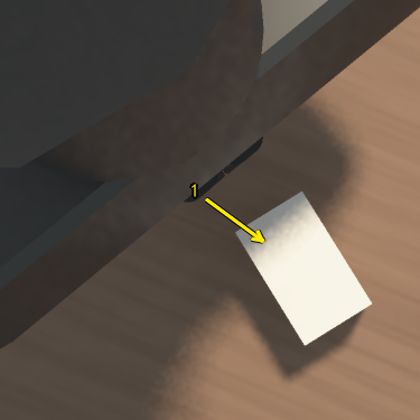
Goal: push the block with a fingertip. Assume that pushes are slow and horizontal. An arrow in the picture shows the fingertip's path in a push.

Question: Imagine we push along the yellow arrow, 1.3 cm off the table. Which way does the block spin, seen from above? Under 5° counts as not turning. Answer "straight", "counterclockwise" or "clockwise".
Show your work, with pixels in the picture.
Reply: The push goes from (207, 199) to (262, 240).
In the picture, it goes mostly right.
The center of mass is at (305, 270).
The push's line passes through the center of mass.
Pushing right, through the center of mass, slides it with almost no turn.
Answer: straight
